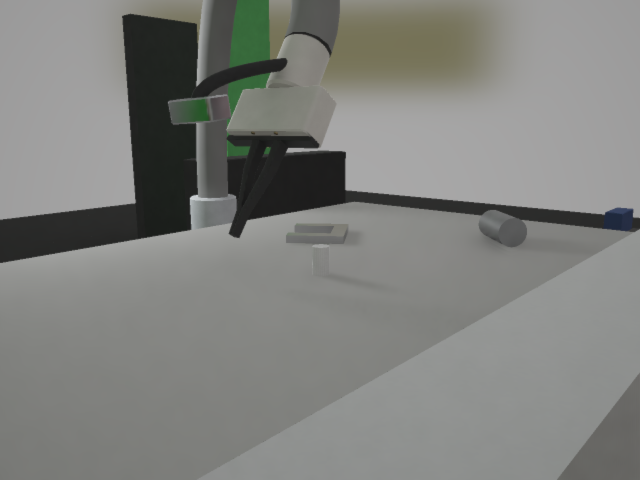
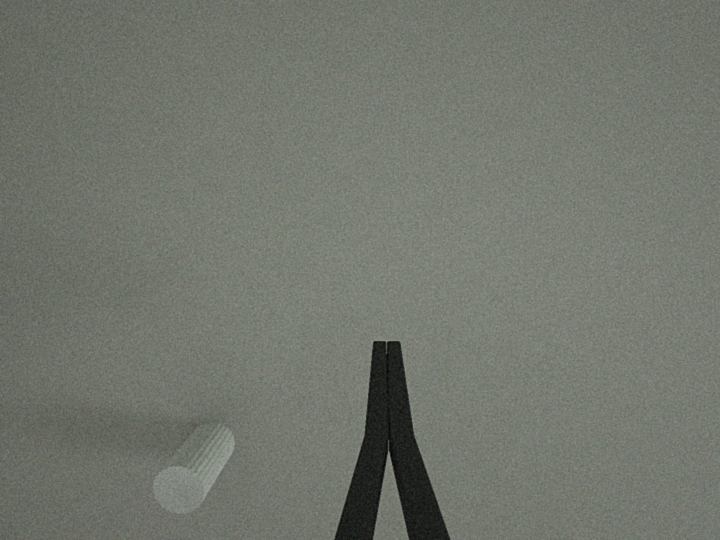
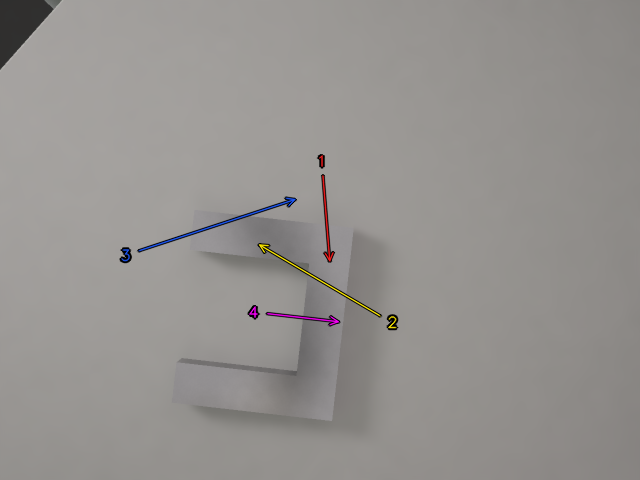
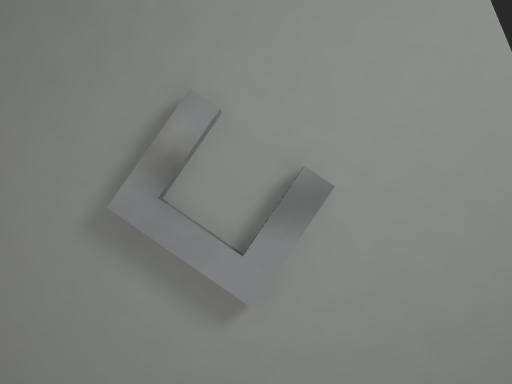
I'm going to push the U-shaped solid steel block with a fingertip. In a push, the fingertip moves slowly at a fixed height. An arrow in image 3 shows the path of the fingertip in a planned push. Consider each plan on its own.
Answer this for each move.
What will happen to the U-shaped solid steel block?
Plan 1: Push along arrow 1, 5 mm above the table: It slides, and turns clockwise by about 10° (seen from above).
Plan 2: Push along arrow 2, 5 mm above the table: It slides, and turns counterclockwise by about 35° (seen from above).
